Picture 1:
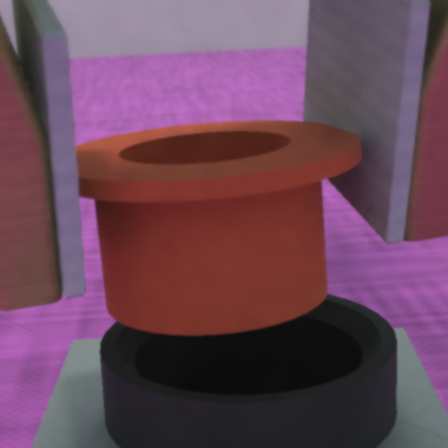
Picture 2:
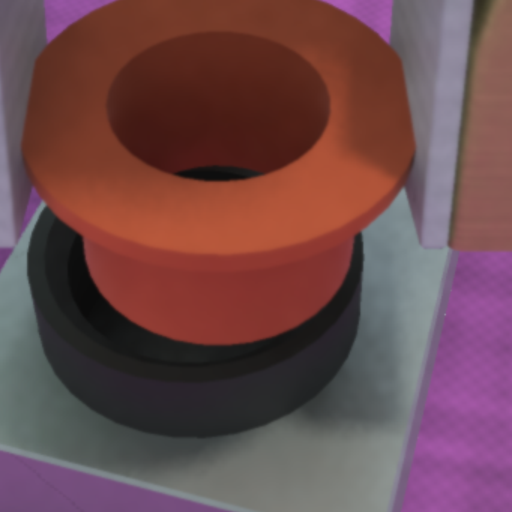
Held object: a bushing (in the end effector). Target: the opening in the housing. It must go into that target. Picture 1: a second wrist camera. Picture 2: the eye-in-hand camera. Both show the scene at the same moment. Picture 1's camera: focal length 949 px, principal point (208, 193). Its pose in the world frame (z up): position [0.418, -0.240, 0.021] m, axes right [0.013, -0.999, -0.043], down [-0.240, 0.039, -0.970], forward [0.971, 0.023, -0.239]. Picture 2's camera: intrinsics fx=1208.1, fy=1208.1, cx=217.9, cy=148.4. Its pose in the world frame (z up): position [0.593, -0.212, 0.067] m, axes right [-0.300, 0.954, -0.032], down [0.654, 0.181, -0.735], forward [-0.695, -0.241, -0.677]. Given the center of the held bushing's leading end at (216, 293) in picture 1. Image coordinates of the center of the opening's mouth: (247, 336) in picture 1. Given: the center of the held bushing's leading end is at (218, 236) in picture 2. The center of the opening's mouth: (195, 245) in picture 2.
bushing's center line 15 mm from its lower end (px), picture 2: (218, 118)
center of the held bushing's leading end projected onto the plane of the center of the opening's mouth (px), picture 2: (219, 267)
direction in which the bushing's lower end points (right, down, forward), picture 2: [0.00, 0.72, 0.70]
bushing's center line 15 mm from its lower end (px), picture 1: (205, 163)
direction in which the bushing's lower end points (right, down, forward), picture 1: [0.08, 0.97, 0.22]
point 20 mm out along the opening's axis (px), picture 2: (184, 88)
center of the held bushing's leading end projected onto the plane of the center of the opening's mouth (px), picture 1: (218, 330)

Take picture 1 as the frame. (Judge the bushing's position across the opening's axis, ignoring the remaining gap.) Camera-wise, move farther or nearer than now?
Nearer

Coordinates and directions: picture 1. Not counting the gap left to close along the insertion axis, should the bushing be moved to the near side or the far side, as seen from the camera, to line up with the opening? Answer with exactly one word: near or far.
near

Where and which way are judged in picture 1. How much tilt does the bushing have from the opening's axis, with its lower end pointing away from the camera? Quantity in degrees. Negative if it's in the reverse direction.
-0.9
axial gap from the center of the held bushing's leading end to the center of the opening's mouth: 4.4 mm

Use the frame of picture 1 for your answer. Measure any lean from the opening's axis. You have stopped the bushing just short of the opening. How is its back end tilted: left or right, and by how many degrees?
Left, 2.2°
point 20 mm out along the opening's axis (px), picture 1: (240, 161)

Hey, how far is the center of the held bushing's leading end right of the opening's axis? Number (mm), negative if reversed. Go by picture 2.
2.3

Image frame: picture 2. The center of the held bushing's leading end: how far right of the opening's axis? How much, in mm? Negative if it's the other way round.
2.3

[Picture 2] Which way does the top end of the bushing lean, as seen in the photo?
Right

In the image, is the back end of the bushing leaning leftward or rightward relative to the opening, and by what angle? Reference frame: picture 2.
Rightward, 1.8°
